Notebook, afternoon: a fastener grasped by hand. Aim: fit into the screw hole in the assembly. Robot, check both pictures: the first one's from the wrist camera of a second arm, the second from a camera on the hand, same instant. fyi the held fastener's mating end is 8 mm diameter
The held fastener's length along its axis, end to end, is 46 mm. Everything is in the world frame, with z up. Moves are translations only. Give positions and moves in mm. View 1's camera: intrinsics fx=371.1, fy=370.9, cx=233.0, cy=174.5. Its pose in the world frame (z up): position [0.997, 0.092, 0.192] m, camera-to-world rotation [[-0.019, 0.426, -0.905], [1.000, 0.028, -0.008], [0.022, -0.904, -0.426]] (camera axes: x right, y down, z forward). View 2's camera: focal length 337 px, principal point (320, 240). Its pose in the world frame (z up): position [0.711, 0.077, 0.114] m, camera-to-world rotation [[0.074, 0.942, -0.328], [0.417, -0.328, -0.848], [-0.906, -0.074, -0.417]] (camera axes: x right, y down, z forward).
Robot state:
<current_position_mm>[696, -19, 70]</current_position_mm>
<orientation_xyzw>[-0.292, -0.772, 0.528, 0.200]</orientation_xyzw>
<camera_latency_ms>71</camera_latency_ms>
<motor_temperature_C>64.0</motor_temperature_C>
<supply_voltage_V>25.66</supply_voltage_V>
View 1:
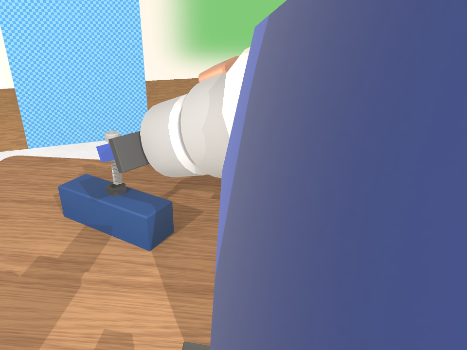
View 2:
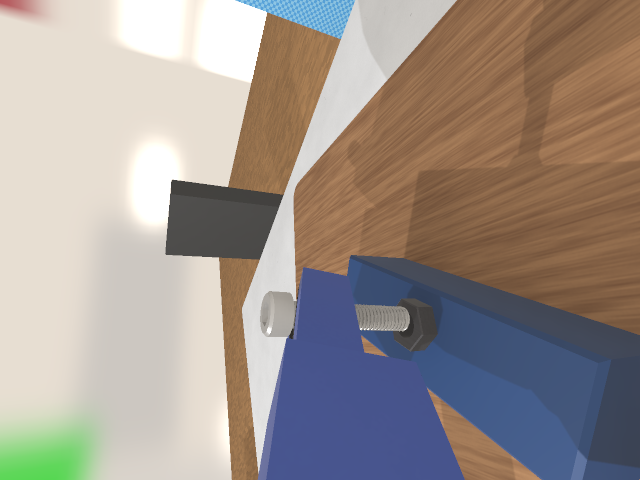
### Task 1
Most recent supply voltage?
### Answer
25.66 V
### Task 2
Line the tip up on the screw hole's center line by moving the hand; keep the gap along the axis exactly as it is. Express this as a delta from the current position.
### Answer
[2, -2, 0]
